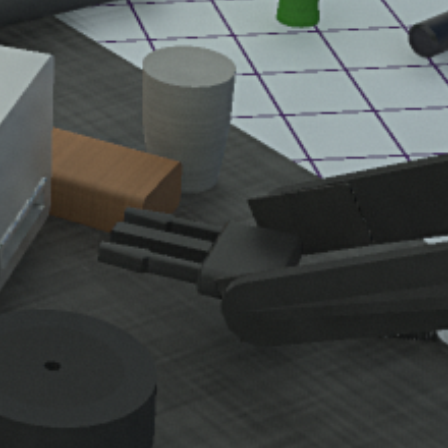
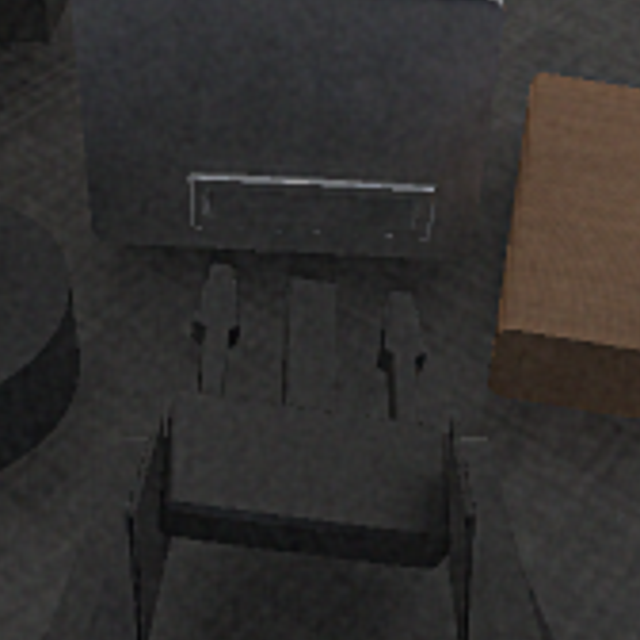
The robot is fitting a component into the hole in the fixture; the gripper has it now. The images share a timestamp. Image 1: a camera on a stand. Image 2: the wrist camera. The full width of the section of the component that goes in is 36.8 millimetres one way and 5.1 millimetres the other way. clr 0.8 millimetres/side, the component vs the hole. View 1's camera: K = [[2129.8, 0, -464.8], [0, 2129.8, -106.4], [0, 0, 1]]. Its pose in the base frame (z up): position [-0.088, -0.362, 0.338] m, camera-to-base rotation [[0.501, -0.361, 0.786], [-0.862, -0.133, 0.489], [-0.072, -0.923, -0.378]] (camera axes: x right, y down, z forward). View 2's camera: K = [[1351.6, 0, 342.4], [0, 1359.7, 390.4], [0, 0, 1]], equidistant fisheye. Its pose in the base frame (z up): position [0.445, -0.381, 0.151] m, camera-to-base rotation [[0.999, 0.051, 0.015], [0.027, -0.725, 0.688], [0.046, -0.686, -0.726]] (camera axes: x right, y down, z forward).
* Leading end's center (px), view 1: (112, 233)
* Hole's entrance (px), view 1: (23, 229)
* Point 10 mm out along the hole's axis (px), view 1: (56, 236)
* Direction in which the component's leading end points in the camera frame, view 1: [-0.88, -0.15, 0.45]
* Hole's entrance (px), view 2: (311, 208)
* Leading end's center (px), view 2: (310, 289)
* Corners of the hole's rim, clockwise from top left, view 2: (203, 188), (420, 199), (416, 228), (204, 218)
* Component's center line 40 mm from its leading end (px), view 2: (306, 487)
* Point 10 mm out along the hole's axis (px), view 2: (308, 245)
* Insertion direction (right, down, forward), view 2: [0.03, -0.73, 0.69]
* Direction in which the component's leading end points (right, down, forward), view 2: [0.00, -0.75, 0.66]
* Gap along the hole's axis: 26 mm
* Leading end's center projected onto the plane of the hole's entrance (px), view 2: (317, 189)
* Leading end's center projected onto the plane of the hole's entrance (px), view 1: (24, 214)
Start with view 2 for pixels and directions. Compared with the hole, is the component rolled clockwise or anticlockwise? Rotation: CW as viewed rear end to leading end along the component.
Clockwise
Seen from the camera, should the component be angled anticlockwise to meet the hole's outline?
Yes
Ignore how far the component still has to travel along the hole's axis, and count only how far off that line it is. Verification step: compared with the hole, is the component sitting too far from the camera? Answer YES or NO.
NO
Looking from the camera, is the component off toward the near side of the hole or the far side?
Near side
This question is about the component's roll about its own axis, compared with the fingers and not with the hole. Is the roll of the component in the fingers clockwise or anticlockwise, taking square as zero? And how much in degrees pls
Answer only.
Clockwise, 12°
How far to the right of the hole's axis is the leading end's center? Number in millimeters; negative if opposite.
1
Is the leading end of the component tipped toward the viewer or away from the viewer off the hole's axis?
Toward
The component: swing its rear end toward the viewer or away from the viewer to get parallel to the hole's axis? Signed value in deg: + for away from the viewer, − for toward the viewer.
-2
